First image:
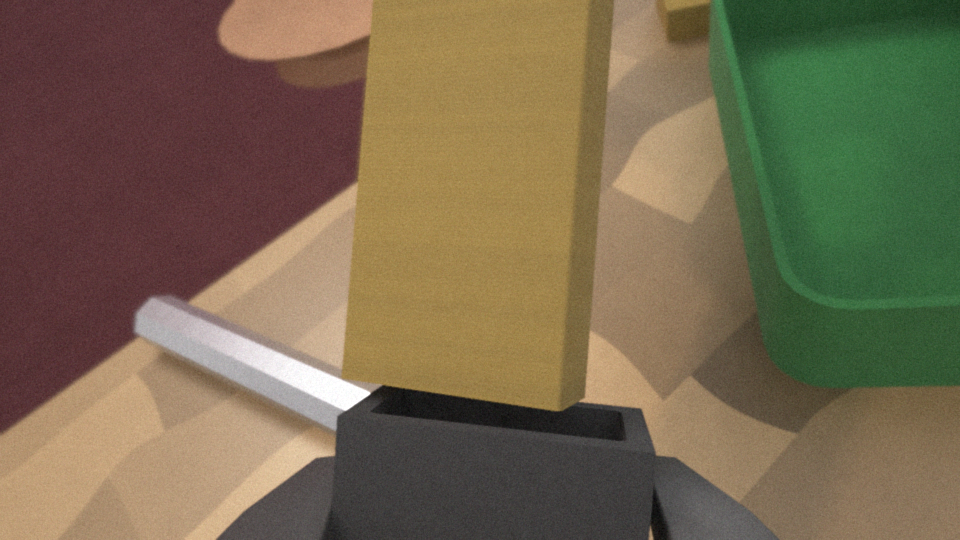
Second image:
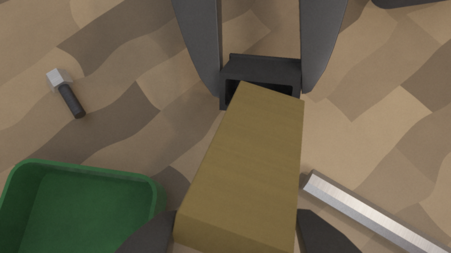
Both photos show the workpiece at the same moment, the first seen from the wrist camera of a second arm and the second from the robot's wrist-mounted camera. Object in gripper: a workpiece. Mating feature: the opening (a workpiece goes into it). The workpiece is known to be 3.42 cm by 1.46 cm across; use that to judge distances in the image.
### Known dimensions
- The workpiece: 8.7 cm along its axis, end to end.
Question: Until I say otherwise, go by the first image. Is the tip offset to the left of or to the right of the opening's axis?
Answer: Left
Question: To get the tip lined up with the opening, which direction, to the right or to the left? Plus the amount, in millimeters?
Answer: Right, 5.9 mm
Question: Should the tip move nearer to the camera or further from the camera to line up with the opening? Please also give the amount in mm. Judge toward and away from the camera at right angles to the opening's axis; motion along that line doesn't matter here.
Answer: Nearer, 2.5 mm
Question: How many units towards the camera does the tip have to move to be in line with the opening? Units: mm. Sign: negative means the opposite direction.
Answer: 2.5
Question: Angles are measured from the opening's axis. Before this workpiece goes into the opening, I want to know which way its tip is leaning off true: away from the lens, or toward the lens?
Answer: Toward the lens
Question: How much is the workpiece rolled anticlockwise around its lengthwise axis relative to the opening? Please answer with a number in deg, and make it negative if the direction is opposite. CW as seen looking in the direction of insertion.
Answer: -13
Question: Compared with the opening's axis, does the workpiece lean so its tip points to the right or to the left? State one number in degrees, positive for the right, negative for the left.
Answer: -1
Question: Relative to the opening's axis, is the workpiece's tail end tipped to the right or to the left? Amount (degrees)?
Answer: Right, 1°
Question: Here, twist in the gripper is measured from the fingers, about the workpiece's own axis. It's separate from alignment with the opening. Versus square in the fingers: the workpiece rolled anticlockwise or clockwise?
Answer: Clockwise
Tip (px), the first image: (462, 387)
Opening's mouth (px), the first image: (501, 411)
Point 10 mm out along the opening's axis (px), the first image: (506, 344)
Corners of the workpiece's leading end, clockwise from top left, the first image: (339, 378), (388, 369), (585, 397), (560, 411)
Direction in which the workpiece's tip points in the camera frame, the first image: [-0.08, 1.00, -0.03]
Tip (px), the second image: (268, 102)
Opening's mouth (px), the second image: (257, 96)
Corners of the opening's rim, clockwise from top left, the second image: (225, 78), (293, 85), (289, 113), (224, 105)
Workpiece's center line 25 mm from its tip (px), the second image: (261, 128)
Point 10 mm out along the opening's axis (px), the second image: (254, 103)
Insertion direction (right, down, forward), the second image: [0.24, -0.48, 0.84]
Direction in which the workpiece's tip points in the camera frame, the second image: [0.24, -0.55, 0.80]
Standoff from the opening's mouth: 2.5 mm
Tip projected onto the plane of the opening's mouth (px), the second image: (269, 100)
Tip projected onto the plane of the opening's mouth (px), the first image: (461, 404)
